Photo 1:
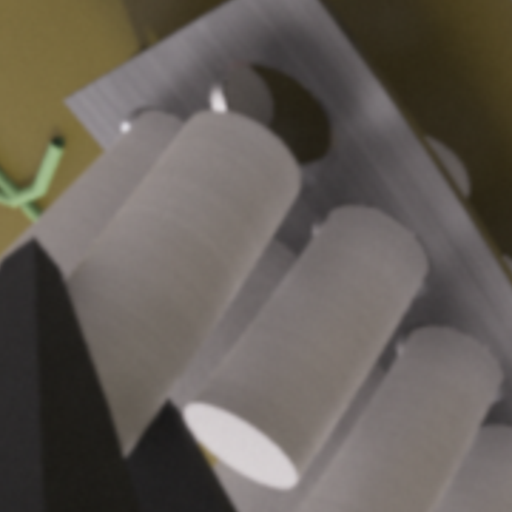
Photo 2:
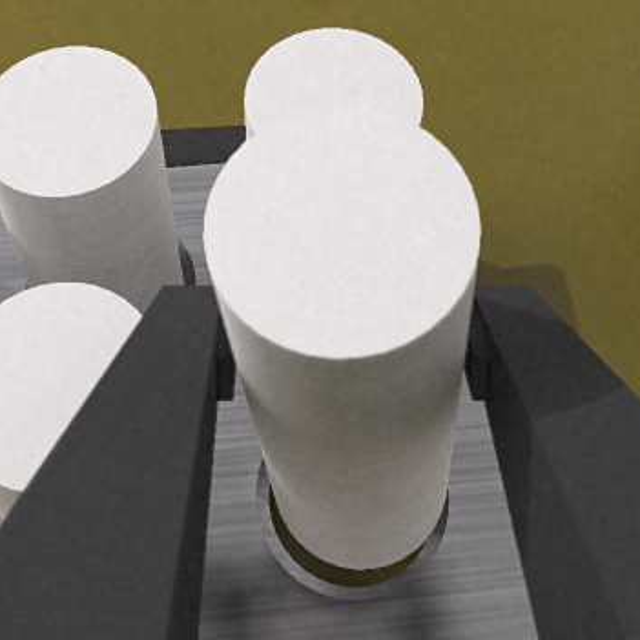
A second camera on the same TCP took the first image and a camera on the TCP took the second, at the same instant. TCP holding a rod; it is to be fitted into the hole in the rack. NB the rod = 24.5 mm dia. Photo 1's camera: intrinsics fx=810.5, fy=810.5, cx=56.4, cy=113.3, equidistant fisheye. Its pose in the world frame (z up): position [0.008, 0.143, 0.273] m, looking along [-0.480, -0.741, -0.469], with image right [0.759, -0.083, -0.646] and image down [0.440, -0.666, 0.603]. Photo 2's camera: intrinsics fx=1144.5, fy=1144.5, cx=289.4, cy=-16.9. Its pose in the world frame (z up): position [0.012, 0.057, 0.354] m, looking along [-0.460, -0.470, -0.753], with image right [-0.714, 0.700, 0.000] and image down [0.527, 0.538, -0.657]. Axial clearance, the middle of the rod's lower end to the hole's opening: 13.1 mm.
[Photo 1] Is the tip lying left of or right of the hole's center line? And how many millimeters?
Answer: Right, 0.2 mm
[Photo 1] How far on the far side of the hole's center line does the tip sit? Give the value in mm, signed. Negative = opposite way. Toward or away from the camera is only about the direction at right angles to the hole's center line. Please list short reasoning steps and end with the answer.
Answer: Photo 1: tip at [241, 160], hole at [272, 120]
Photo 2: tip at [359, 473], hole at [352, 493]
Let g be the gap along the axis, d the offset away from photo 1's camera, and s the offset to the right in photo 1
s ≈ 0.2 mm
In photo 1 it looks 9.4 mm out along the axis: 0.79 g + 0.62 d = 9.4
In photo 2 it looks 0.7 mm across the axis (right is positive): -0.57 d - 0.82 s = 0.7
Solving: g = 13.1 mm, d = -1.5 mm
Final answer: -1.5
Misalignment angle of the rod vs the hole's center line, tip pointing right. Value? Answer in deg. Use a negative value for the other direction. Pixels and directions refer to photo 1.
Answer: -5
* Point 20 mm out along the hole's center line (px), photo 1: [217, 187]
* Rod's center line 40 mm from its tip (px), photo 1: [123, 327]
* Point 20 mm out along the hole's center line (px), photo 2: [358, 446]
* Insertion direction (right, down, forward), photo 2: [0.00, 0.66, 0.75]
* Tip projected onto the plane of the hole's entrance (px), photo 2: [355, 503]
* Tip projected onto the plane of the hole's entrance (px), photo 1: [276, 117]
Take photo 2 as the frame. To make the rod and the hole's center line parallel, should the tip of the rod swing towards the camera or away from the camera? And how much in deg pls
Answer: Towards, 3°
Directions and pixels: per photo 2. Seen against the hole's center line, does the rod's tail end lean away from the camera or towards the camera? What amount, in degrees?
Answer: Towards, 3°
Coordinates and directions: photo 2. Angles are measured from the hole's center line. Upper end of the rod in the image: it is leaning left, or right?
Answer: left
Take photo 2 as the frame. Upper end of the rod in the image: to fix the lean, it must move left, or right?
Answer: right
